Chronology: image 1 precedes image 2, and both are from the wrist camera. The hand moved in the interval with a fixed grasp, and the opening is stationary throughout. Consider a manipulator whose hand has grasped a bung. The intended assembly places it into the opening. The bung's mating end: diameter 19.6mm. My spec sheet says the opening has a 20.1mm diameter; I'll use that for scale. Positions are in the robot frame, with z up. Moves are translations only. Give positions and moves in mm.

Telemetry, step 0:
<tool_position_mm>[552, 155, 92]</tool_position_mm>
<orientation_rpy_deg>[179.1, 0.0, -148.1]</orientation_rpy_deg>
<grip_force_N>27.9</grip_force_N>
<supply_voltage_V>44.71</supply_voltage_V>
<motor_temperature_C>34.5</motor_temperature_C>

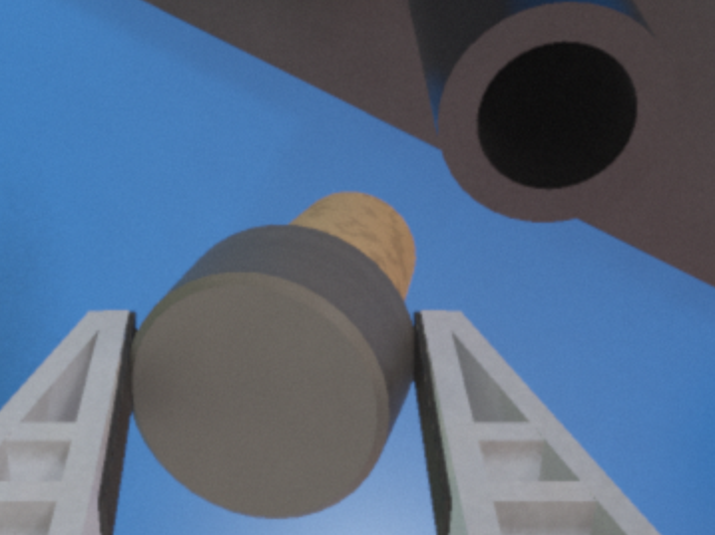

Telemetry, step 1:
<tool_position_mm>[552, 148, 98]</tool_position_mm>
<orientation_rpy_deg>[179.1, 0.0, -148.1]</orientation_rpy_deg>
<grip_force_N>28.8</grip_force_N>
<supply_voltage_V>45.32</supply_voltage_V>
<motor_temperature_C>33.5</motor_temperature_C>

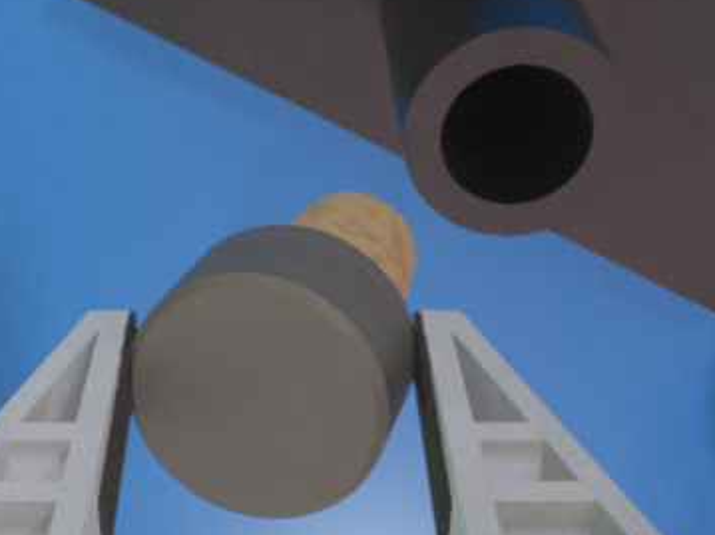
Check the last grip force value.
28.8 N

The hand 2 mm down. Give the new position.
[552, 148, 96]

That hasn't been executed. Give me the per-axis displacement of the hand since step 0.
[0, -7, 6]
